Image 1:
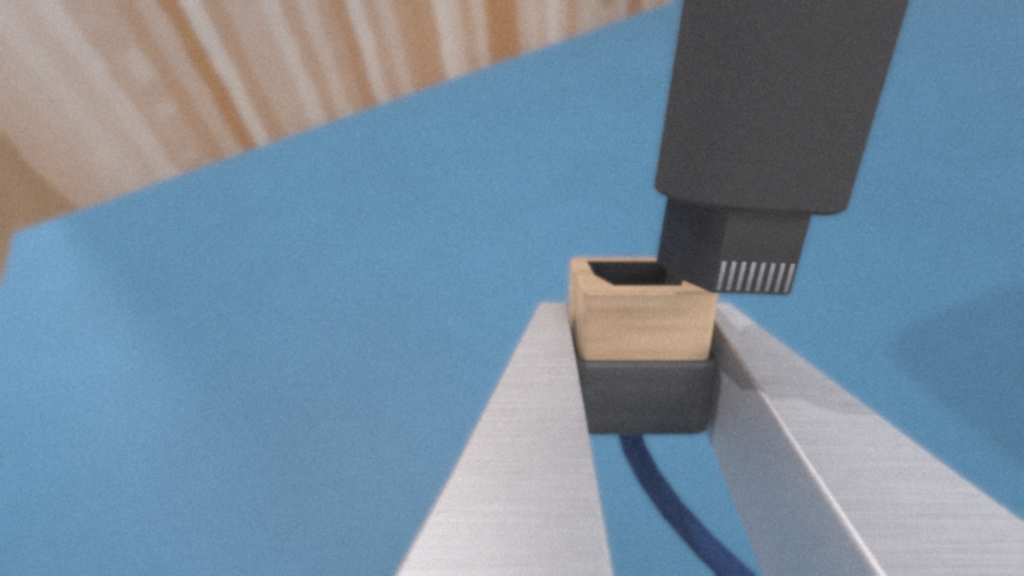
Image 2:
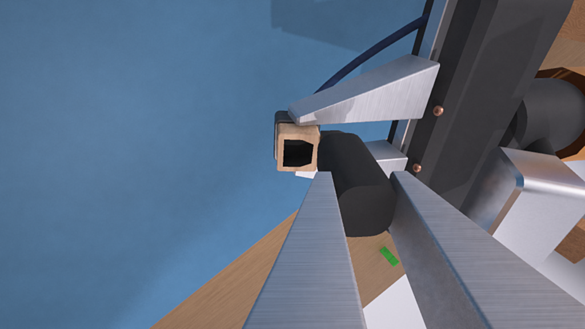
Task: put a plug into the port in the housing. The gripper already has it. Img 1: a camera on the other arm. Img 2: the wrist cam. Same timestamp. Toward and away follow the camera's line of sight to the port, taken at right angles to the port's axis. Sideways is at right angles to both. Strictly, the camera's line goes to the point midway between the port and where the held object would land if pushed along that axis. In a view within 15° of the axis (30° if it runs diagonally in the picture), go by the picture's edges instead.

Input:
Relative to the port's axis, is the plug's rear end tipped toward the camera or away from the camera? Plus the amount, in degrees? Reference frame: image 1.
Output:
Away, 1°
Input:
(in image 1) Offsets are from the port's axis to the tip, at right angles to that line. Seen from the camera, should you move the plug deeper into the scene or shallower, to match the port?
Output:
Deeper
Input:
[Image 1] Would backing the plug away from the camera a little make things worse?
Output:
No
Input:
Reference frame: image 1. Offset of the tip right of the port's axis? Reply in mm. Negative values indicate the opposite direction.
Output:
12
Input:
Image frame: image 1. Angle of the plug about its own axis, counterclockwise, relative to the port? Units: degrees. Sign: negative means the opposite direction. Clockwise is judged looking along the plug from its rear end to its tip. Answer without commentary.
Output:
4
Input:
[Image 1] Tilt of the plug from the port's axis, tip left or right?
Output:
Left
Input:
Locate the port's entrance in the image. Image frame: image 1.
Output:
(636, 272)
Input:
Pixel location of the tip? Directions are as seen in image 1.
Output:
(724, 277)
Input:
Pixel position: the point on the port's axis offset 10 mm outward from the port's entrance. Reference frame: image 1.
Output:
(642, 212)
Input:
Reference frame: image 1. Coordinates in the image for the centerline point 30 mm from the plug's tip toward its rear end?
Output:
(781, 19)
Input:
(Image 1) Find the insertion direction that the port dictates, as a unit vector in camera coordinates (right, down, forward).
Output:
[0.00, 0.94, 0.33]
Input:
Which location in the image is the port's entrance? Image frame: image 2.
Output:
(298, 153)
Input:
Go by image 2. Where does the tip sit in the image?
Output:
(334, 144)
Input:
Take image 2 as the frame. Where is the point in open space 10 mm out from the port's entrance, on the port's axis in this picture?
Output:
(299, 165)
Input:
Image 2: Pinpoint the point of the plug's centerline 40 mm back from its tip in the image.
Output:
(359, 200)
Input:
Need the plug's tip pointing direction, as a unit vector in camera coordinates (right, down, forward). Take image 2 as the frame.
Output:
[-0.06, -0.49, 0.87]
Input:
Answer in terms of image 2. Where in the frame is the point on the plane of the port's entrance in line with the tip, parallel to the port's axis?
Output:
(332, 140)
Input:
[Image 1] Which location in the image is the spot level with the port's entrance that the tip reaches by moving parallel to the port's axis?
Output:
(719, 306)
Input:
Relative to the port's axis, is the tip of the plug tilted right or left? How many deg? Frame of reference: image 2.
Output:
Left, 1°
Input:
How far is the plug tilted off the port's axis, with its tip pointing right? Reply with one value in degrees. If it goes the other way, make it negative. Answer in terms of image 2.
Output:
-1
